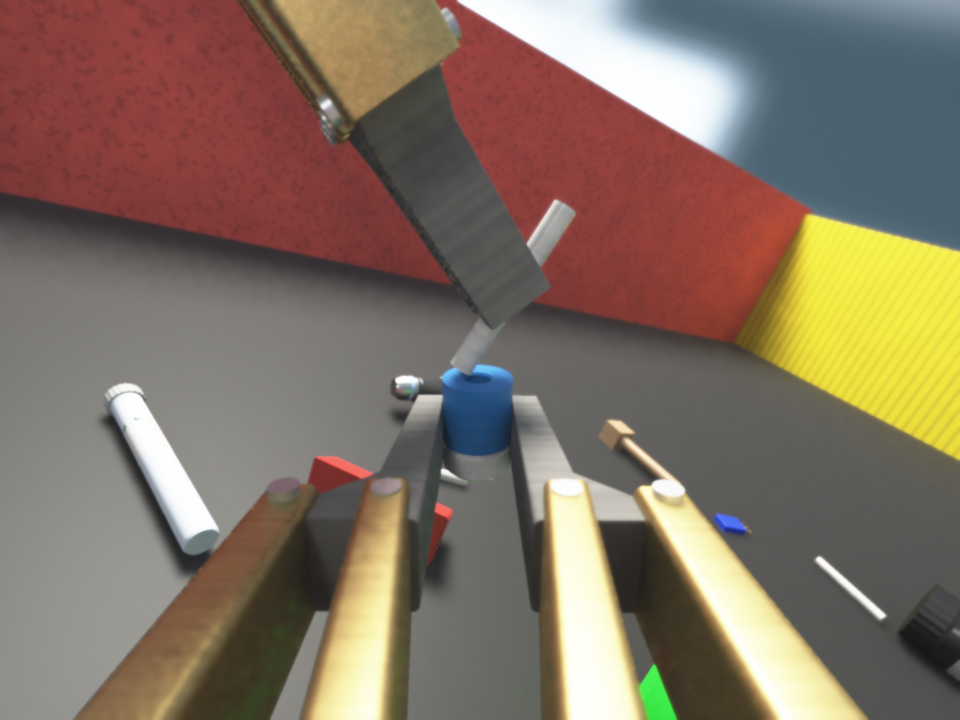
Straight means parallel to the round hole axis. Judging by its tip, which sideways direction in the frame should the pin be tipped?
Right

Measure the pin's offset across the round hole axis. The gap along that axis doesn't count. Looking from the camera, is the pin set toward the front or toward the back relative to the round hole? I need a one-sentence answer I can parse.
It is set toward the back.

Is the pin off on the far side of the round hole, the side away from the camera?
Yes

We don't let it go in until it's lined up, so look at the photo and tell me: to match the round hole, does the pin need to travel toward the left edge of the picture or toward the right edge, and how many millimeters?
Toward the right edge, 4 mm

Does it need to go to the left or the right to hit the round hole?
right

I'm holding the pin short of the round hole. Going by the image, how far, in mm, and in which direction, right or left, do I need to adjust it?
4 mm, right

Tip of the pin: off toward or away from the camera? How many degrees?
Toward, 8.1°

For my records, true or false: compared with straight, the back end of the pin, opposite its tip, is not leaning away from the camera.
False
